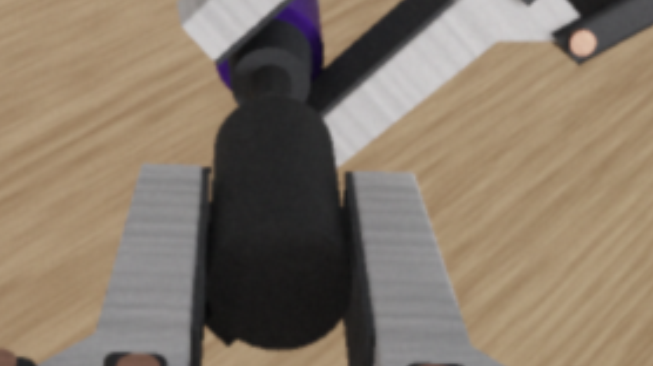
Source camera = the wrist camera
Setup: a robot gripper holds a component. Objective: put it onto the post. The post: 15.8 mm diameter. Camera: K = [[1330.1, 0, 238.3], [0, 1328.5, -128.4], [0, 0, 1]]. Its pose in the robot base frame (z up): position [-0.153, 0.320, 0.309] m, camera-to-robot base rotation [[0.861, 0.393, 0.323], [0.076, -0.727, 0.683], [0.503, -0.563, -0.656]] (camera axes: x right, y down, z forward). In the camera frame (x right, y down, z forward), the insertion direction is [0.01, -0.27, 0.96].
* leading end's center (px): (273, 150)
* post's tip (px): (270, 104)
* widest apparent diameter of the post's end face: 27 px
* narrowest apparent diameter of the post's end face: 25 px
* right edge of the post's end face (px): (284, 104)
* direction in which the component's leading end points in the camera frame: [0.01, -0.25, 0.97]
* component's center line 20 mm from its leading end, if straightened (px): (275, 215)
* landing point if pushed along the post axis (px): (272, 90)
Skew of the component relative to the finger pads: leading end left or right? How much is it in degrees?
0.3 degrees left
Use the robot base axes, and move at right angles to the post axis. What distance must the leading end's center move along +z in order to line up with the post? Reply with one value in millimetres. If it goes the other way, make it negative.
-1.9
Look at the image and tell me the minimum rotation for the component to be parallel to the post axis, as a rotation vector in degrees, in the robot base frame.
[1, 0, 0]
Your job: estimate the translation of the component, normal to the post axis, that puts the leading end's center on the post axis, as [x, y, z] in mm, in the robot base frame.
[1.0, -1.3, -1.9]
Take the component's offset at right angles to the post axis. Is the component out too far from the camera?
No
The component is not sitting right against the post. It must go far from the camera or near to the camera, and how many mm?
Far from the camera, by 2.6 mm.
